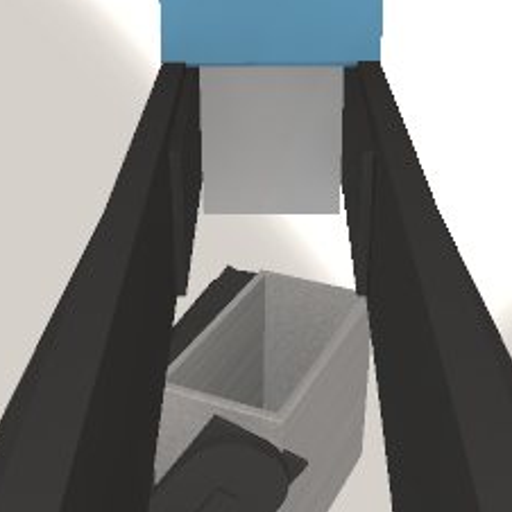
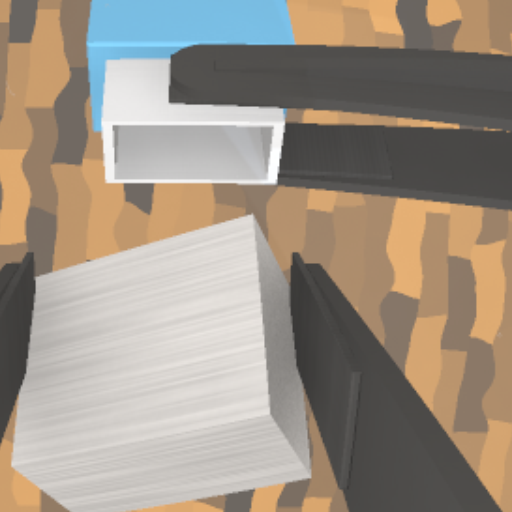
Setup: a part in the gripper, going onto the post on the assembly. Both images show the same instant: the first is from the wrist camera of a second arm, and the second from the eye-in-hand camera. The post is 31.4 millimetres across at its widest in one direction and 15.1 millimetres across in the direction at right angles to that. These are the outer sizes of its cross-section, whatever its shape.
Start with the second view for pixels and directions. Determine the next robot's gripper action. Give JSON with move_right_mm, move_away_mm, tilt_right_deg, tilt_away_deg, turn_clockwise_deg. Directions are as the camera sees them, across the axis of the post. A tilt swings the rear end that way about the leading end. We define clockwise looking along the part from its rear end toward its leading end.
{"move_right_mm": 5.1, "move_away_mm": 0.2, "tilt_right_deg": 0, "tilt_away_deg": 1, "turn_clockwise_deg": 24}
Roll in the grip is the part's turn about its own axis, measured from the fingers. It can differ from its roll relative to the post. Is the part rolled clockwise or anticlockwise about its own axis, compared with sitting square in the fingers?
anticlockwise
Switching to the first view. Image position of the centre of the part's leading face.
(270, 336)
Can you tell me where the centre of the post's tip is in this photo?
(271, 159)
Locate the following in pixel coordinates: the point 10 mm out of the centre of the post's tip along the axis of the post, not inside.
(271, 230)
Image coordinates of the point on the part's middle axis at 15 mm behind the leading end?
(269, 419)
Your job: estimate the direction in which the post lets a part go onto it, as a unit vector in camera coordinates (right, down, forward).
[-0.01, -0.95, -0.31]
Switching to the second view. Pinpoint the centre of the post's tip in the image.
(192, 153)
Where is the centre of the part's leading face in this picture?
(163, 283)
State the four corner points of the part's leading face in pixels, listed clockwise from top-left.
(33, 276), (252, 212), (291, 290), (90, 341)
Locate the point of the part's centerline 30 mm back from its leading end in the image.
(163, 457)
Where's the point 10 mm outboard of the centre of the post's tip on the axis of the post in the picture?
(193, 193)
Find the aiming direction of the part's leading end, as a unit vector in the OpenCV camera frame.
[0.01, -0.81, 0.59]
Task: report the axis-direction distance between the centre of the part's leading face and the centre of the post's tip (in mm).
29.5 mm
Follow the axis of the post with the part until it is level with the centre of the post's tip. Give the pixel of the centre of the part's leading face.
(163, 152)
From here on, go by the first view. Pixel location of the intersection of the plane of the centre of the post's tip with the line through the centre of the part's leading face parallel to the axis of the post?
(270, 144)
